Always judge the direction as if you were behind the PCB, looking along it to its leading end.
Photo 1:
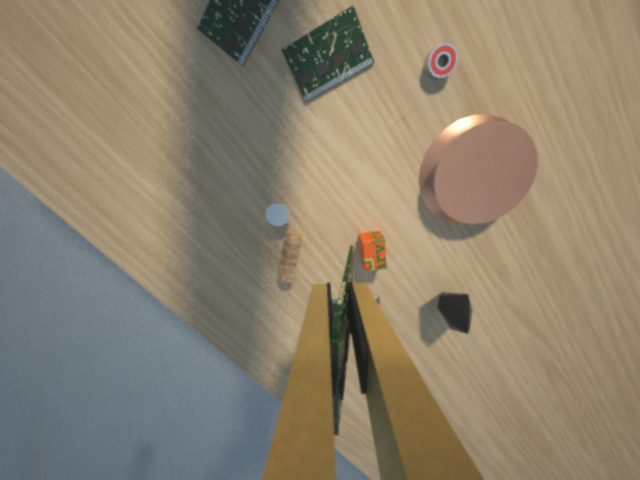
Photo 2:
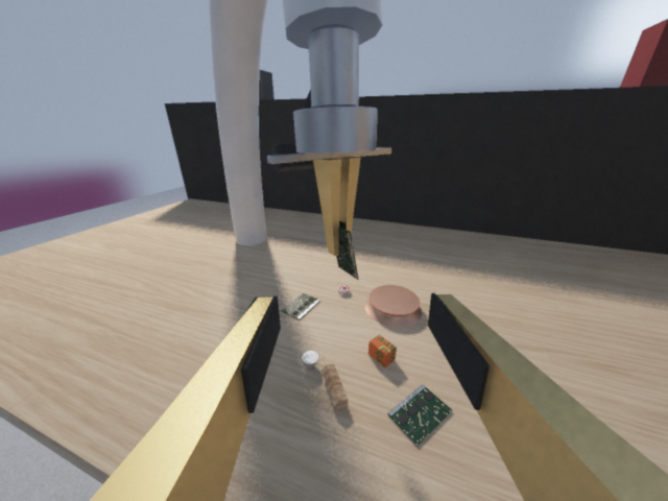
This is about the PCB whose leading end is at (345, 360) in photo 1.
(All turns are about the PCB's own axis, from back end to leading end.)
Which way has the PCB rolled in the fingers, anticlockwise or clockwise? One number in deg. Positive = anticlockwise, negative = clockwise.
-11
